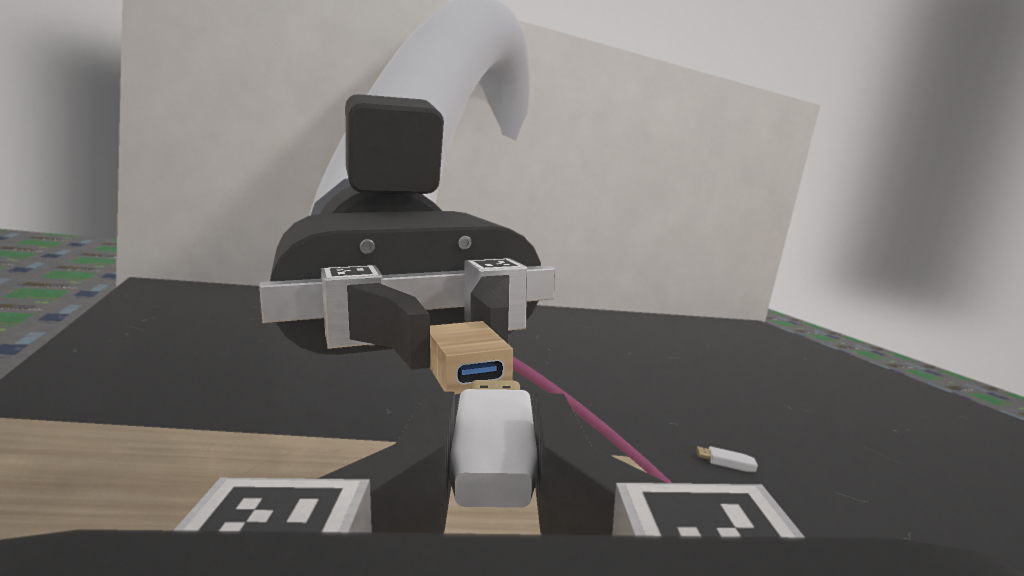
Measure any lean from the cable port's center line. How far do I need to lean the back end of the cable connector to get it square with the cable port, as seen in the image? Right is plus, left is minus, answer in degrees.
19.7°
